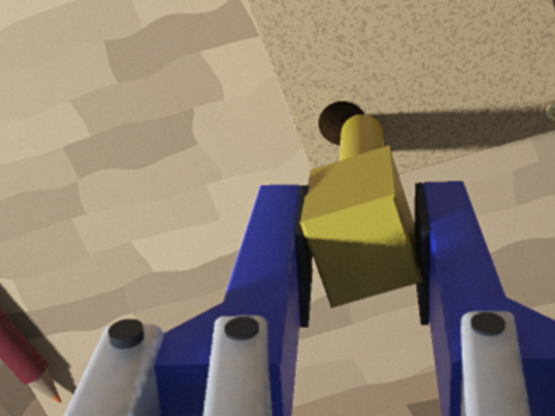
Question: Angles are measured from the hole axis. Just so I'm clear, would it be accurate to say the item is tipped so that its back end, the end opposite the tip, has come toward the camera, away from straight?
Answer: Yes

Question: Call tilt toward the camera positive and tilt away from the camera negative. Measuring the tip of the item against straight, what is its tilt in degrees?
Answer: -10°

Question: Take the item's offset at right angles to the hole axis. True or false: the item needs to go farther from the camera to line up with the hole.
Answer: False

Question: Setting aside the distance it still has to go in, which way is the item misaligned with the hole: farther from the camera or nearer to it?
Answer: Farther

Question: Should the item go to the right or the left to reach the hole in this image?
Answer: The left
